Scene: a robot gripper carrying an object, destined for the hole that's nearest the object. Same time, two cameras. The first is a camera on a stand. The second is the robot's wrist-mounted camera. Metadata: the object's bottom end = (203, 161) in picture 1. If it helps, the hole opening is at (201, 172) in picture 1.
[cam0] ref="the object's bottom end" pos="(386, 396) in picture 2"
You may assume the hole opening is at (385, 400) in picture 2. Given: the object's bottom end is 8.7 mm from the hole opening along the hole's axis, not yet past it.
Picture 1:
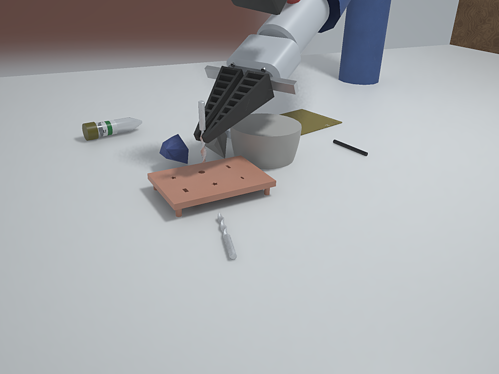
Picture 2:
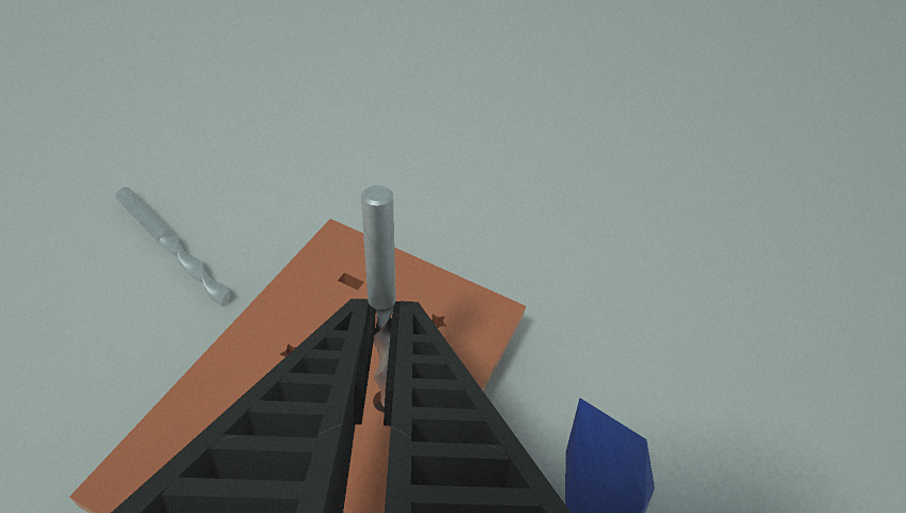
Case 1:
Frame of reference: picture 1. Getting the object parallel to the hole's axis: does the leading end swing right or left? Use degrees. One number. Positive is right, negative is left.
-1

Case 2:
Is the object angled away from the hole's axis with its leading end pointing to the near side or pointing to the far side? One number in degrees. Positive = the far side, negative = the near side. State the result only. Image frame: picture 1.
6

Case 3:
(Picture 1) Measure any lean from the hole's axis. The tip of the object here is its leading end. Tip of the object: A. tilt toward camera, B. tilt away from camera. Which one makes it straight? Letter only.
A

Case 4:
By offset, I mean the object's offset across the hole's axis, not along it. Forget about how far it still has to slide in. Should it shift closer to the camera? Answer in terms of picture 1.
Yes

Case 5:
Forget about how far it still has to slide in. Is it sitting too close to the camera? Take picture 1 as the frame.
No

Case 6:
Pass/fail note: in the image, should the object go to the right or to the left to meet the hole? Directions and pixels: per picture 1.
To the left

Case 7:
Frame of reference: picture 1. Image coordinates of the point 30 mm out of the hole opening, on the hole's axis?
(201, 140)

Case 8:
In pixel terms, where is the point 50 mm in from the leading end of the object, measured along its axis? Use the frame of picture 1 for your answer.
(201, 109)

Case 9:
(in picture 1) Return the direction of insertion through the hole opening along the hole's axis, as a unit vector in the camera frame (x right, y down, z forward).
[-0.03, 0.89, 0.45]

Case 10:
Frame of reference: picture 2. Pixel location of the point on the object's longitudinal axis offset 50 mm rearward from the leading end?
(378, 227)

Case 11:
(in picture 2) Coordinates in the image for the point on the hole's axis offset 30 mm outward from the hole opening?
(387, 328)

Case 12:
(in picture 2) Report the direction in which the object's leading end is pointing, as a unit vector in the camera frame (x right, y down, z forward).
[-0.05, 0.73, 0.69]

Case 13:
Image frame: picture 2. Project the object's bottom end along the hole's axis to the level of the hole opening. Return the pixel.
(385, 415)

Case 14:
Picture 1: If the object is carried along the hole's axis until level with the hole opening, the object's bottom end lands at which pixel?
(204, 170)

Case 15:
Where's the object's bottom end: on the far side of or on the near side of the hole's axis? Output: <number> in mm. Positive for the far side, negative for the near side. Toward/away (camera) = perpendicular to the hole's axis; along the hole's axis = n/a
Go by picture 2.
-3.7

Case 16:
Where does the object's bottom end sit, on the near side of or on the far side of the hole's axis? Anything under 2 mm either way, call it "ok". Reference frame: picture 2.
near side

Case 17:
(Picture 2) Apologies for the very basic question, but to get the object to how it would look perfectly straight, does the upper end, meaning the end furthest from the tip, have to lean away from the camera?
No

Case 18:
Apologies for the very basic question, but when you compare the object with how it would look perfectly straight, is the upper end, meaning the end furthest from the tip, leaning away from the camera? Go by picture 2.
Yes

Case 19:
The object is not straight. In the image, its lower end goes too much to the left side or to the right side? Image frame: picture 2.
right

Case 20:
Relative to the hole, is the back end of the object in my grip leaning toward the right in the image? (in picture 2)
No
